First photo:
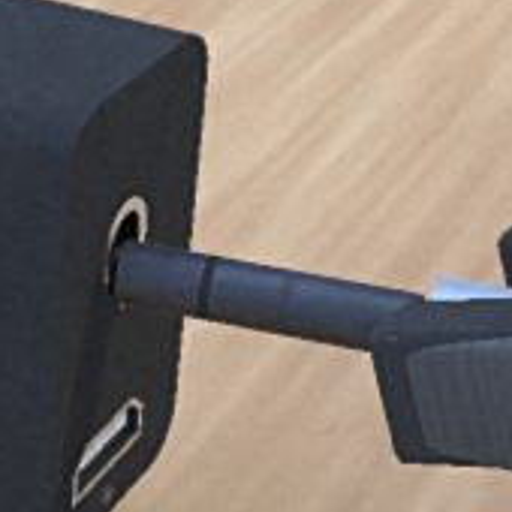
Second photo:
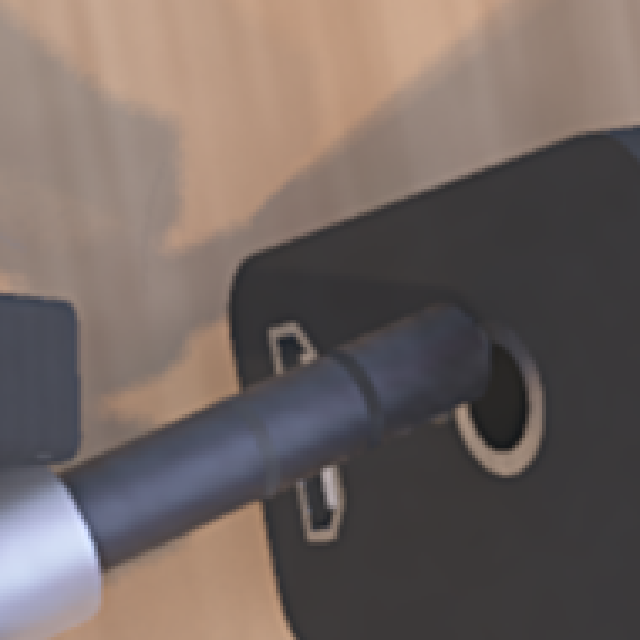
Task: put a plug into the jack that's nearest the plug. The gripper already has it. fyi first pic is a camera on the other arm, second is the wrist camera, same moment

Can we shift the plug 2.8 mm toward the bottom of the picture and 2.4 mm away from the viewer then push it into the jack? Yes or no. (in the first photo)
No. That move goes the wrong way. Tilt the plug's rear end 6° toward the bottom of the picture and 10° toward the viewer, pivoting on its tip. Shift the plug 2.8 mm toward the top of the picture and 2.4 mm away from the viewer. Then slide it straight in.
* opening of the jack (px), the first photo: (124, 243)
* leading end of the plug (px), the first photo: (113, 269)
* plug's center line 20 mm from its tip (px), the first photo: (319, 308)
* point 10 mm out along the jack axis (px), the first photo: (218, 271)
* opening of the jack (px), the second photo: (496, 398)
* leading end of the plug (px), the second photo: (468, 346)
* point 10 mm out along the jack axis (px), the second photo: (357, 425)
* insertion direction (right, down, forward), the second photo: [0.91, -0.21, 0.36]
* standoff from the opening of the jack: 0.6 mm
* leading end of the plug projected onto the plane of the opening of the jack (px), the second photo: (476, 344)
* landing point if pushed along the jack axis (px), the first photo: (108, 267)
